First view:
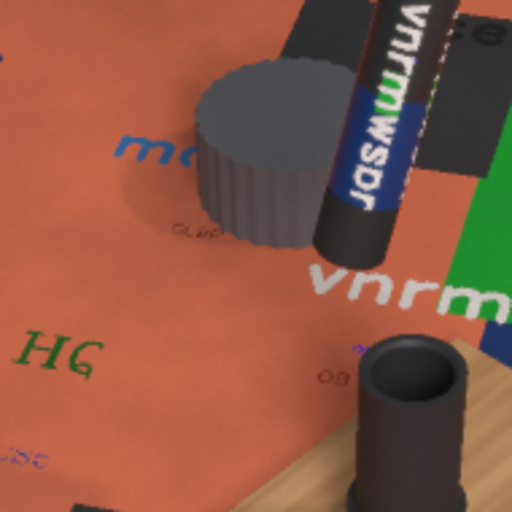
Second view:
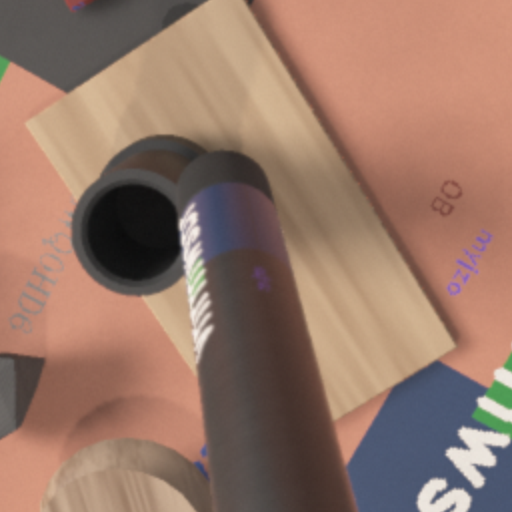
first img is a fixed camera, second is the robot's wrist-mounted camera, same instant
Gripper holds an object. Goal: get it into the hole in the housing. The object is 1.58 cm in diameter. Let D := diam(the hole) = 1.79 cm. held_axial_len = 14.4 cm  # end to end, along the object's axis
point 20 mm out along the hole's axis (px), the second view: (119, 251)

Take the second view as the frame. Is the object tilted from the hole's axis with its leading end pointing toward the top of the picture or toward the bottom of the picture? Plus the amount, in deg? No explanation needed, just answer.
up, 16.6°

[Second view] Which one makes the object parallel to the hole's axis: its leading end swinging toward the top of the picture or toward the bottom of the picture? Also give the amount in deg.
down, 16.6°
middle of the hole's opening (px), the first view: (413, 370)
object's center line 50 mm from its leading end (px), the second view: (251, 340)
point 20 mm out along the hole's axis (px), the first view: (416, 296)
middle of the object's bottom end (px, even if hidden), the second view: (223, 192)

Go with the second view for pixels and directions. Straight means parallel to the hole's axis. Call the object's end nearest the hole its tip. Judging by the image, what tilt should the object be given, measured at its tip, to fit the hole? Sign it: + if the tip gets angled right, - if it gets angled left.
7.7°

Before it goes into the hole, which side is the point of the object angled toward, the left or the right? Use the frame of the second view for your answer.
It's angled toward the left.
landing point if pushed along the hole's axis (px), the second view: (230, 179)
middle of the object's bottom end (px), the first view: (347, 253)
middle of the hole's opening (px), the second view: (134, 233)

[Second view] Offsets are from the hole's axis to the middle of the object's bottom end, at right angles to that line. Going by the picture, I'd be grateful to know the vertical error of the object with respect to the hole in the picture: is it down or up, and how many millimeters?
Up, 10 mm

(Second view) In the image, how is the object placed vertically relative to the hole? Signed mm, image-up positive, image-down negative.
+10 mm
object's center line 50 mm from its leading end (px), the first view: (411, 27)
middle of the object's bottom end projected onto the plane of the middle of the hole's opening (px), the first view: (346, 325)

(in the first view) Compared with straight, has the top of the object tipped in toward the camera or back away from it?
It has tipped 12.7 degrees back away from the camera.

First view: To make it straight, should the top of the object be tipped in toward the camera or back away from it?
It should be tipped 12.7 degrees in toward the camera.
